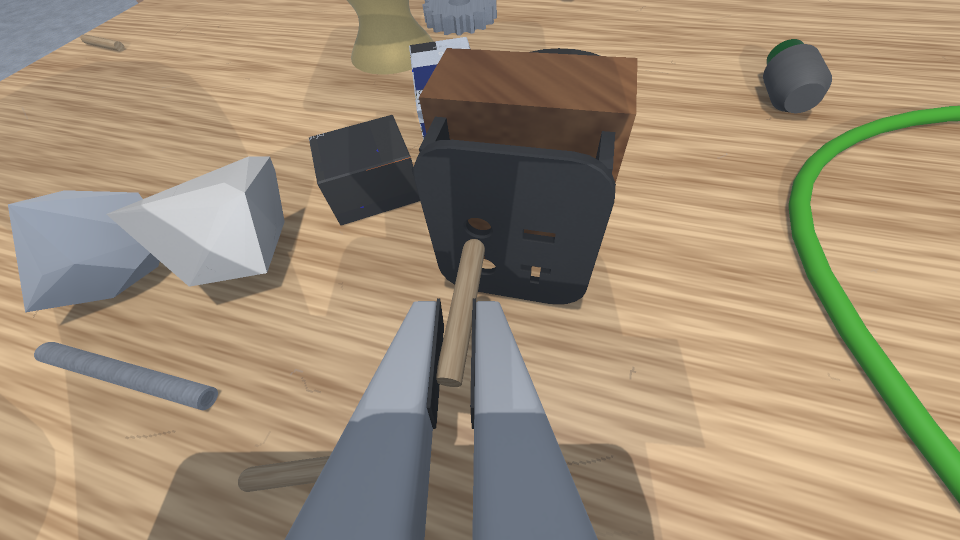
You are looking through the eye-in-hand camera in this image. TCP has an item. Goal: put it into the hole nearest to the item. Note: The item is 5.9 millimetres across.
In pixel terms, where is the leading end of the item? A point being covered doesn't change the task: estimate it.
(475, 241)
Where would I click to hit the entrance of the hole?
(478, 228)
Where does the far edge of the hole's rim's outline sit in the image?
(475, 236)
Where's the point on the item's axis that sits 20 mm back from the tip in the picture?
(463, 305)
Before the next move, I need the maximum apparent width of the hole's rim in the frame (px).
26
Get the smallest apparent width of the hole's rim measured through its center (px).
17
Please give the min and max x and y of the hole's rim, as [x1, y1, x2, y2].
[465, 219, 490, 237]
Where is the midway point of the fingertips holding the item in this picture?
(457, 312)
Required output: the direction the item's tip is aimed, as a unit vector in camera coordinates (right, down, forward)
[0.14, -0.82, 0.55]
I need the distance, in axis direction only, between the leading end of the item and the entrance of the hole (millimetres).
2.6
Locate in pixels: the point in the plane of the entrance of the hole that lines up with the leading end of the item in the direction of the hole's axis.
(477, 234)
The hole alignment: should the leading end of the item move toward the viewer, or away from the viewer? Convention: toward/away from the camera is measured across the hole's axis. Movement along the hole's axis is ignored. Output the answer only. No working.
Toward
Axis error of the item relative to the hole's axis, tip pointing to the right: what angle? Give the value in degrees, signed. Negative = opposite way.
-5
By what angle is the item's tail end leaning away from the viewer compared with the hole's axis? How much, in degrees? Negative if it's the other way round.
-1
